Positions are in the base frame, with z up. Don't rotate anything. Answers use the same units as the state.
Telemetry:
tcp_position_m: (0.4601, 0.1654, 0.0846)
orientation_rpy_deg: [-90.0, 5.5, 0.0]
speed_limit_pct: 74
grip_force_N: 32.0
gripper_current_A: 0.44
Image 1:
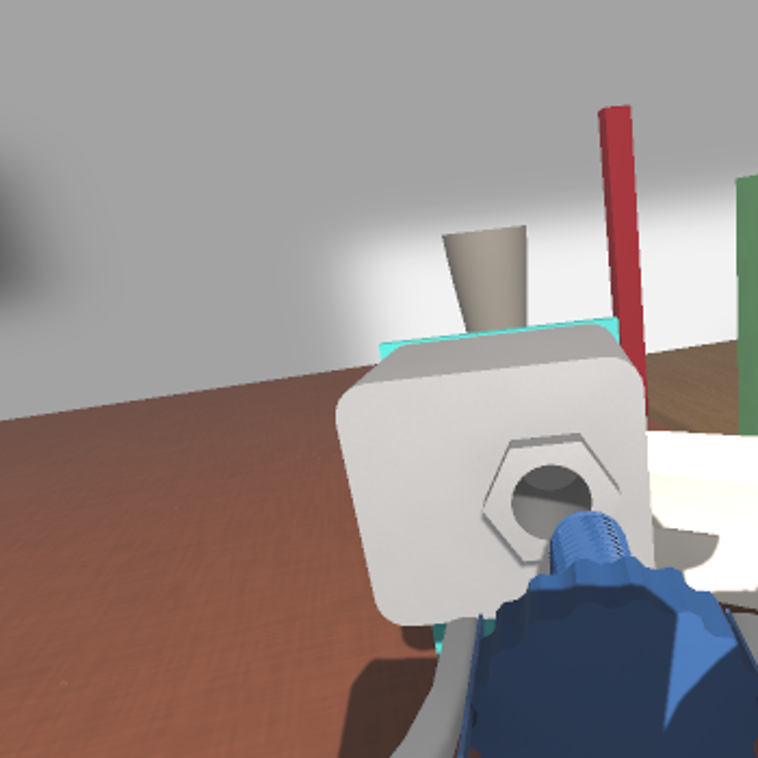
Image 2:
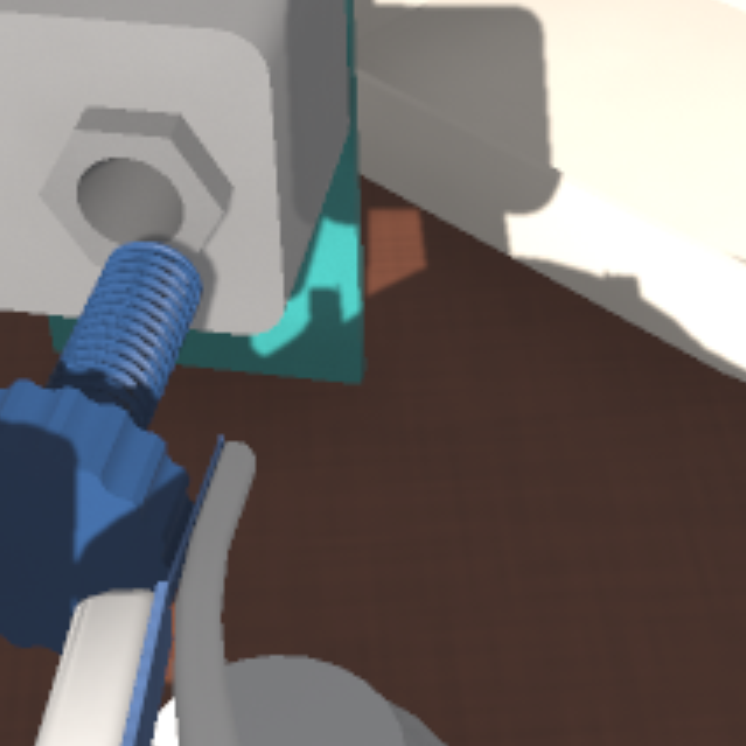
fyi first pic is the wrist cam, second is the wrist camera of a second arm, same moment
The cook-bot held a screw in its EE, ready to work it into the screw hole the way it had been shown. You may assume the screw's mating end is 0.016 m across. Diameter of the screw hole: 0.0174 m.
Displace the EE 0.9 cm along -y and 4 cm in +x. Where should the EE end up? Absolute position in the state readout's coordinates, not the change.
(0.5001, 0.1564, 0.0846)
